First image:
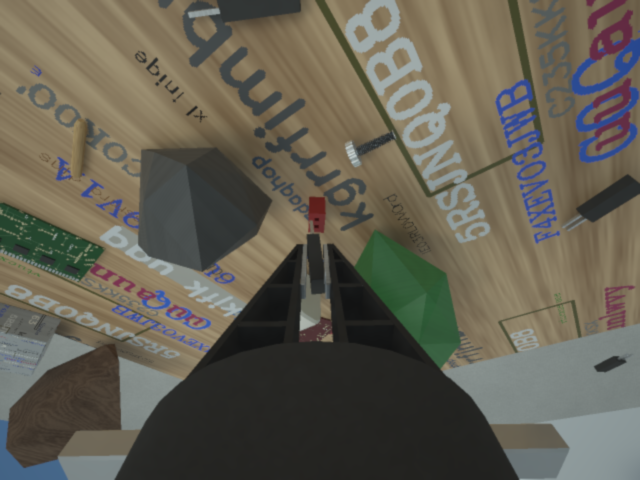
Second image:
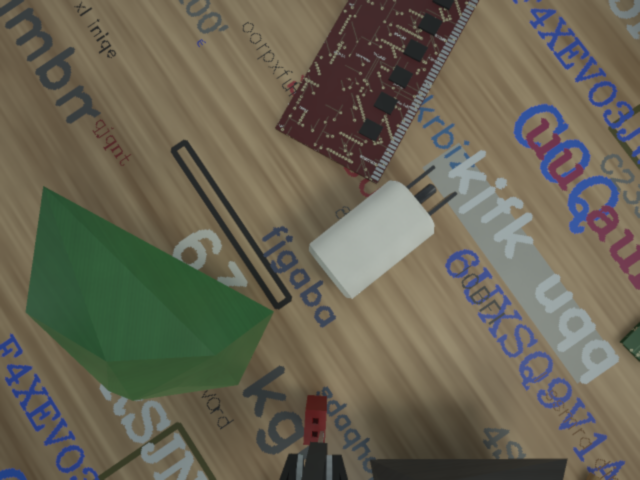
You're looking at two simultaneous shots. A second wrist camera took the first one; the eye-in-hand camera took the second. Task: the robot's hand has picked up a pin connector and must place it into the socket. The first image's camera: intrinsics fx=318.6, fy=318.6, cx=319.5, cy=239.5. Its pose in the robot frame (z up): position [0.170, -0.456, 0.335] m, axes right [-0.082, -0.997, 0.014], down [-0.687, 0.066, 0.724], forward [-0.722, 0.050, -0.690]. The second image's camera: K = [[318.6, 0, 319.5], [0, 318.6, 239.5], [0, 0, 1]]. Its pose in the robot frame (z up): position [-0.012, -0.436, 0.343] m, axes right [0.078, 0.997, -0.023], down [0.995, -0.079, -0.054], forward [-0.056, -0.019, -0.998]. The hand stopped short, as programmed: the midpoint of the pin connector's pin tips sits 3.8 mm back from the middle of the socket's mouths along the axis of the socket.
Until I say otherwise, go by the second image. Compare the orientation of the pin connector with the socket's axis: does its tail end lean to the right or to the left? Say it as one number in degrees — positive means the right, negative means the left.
-5
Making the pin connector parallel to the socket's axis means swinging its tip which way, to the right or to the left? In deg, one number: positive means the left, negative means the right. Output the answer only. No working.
5
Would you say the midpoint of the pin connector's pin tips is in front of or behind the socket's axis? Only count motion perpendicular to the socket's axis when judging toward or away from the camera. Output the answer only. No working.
Behind
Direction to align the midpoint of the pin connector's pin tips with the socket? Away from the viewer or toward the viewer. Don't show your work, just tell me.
Toward
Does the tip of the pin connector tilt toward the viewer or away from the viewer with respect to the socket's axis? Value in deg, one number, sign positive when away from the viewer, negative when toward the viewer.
0
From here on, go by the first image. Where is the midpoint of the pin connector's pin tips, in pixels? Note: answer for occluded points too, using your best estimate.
[311, 225]
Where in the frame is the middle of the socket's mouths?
[316, 223]
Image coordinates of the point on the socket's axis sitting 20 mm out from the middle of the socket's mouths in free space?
[317, 251]
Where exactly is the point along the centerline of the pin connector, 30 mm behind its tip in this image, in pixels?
[316, 271]
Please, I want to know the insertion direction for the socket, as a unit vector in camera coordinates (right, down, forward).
[-0.01, -0.72, 0.69]
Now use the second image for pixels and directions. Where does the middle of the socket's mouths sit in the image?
[315, 427]
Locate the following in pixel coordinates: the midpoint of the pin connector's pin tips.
[322, 439]
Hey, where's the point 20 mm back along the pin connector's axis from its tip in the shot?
[315, 474]
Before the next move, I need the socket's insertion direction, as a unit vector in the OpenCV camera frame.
[0.02, 0.05, 1.00]
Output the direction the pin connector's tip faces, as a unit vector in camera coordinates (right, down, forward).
[0.11, 0.06, 0.99]
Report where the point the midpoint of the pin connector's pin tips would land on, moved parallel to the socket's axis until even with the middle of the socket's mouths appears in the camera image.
[322, 434]
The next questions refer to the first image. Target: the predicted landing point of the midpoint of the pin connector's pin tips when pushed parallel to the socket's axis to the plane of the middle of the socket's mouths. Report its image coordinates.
[311, 220]
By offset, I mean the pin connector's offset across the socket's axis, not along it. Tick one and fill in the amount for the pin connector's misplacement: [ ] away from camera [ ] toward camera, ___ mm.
Toward camera, 2 mm
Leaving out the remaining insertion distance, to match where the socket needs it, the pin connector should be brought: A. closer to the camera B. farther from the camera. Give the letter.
B
